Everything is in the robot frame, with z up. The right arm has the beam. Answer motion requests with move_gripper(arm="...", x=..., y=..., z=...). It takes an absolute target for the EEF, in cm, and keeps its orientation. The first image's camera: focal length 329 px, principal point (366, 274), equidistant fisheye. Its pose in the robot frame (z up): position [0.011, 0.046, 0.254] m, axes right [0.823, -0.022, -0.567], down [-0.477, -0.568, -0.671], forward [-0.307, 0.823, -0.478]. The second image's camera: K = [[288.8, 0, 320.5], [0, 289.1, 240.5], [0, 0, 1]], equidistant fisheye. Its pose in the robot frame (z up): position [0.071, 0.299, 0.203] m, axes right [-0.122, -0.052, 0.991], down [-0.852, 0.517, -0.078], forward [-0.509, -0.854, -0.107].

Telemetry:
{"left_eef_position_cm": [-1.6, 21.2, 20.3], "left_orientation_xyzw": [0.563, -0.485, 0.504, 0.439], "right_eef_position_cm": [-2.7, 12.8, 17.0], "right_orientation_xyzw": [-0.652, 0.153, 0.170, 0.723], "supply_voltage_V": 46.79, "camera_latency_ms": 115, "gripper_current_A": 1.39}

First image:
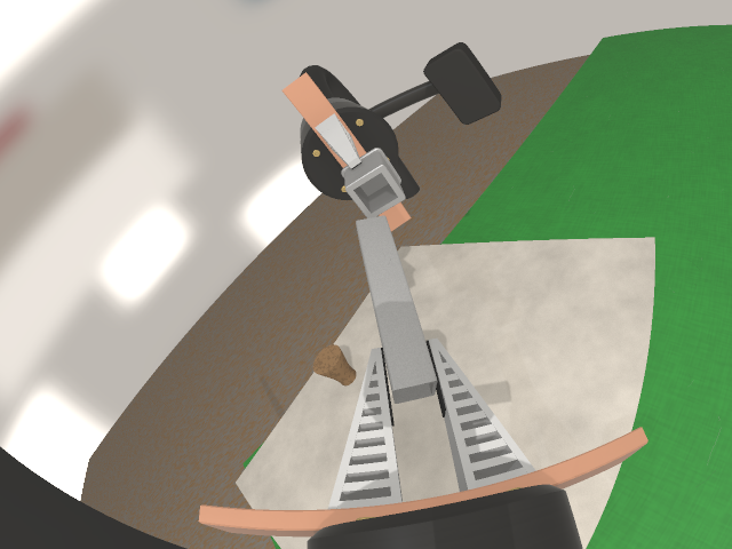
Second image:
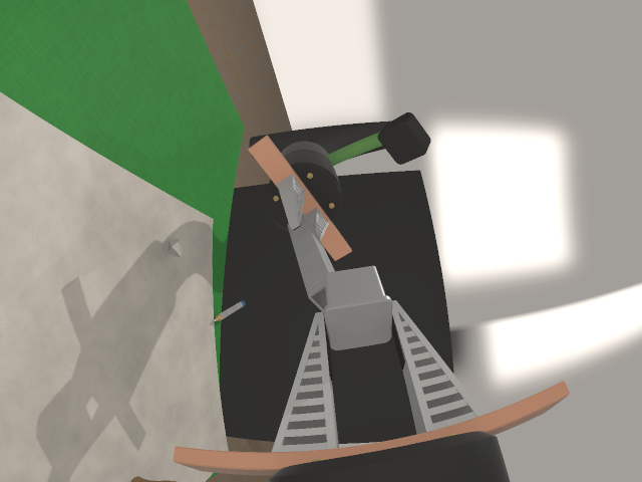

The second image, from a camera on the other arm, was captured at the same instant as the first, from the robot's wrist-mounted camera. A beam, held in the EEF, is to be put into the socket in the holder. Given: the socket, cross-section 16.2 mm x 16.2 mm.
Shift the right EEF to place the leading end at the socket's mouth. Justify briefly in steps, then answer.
Now at [-2.7, 12.8, 17.0]
Move by [1.1, 0.7, 1.2]
x: -2.7 + 1.1 = -1.6
y: 12.8 + 0.7 = 13.5
z: 17.0 + 1.2 = 18.2
=> move_gripper(arm="right", x=-1.6, y=13.5, z=18.2)
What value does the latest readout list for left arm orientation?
[0.563, -0.485, 0.504, 0.439]
